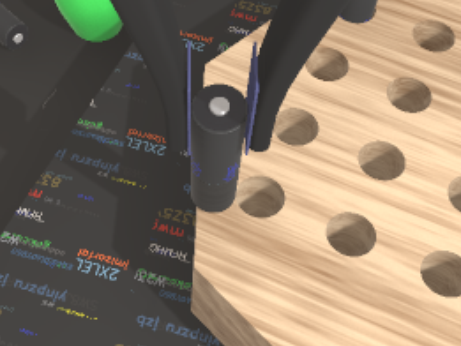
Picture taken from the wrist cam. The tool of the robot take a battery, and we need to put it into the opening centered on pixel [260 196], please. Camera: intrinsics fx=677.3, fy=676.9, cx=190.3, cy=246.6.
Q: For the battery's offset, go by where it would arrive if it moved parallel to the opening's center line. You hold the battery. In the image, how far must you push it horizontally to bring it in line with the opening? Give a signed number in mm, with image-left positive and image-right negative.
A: -15 mm
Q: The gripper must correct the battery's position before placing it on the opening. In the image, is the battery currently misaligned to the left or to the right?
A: To the left
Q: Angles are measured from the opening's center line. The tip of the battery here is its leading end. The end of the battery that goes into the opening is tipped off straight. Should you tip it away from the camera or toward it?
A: toward
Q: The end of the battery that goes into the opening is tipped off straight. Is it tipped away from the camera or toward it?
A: away
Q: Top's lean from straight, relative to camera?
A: 7° toward the camera.
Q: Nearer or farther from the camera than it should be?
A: nearer
